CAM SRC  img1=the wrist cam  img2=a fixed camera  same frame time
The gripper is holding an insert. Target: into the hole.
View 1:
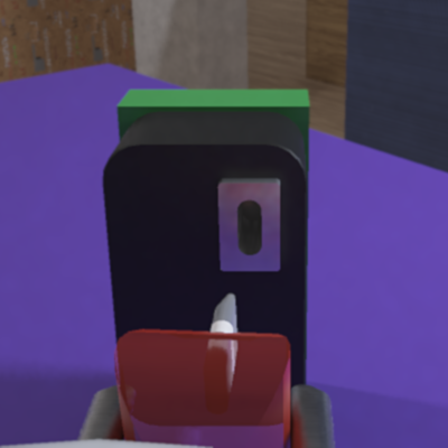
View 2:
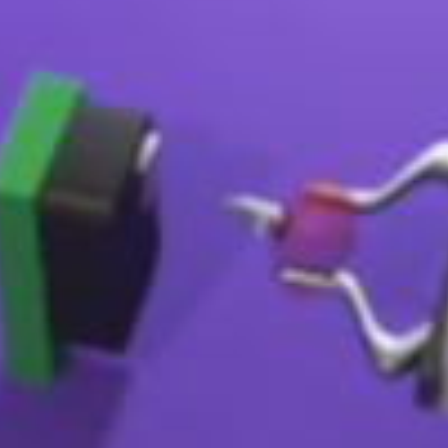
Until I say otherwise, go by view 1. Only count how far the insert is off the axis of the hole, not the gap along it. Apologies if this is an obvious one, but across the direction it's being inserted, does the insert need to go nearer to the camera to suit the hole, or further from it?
nearer
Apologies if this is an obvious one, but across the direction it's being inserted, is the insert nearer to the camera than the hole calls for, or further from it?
further
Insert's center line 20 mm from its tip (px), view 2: [291, 228]
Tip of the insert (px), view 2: [224, 206]
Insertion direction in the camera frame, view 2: [-0.97, -0.18, 0.18]
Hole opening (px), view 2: [152, 175]
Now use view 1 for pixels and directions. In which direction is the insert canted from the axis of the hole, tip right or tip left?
Right
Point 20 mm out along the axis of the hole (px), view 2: [220, 189]
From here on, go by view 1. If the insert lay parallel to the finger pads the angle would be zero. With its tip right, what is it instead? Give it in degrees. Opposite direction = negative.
3
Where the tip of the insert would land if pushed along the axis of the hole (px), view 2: [150, 190]
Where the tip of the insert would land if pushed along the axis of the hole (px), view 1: [238, 245]
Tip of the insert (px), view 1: [231, 304]
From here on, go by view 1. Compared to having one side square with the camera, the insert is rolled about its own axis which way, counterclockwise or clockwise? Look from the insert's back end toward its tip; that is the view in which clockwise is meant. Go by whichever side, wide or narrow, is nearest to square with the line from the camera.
Counterclockwise
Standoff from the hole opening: 21.9 mm
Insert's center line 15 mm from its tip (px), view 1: [219, 367]
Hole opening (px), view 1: [249, 228]
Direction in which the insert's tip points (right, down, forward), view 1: [0.05, -0.42, 0.90]
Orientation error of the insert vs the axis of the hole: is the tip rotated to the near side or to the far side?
Near side
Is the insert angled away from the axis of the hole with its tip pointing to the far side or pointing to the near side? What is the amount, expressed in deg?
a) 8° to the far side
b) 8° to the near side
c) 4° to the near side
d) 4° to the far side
b
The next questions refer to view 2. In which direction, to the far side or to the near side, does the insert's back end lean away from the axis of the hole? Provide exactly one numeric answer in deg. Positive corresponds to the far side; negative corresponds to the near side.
4
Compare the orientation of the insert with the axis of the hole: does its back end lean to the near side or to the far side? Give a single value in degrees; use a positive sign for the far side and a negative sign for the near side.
4
